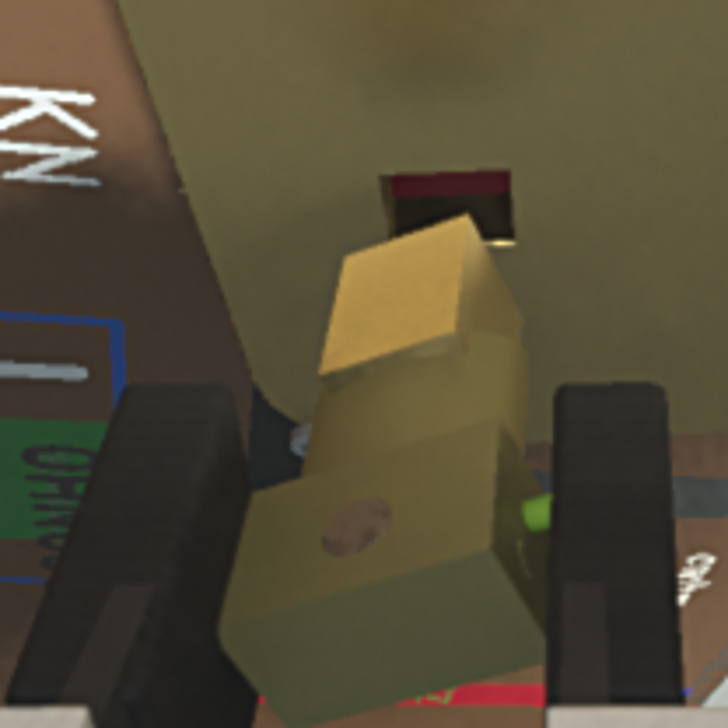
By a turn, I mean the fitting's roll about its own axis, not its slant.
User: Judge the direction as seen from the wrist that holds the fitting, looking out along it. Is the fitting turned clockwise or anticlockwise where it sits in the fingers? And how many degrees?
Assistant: anticlockwise, 22 deg
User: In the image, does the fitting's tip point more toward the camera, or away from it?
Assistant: away
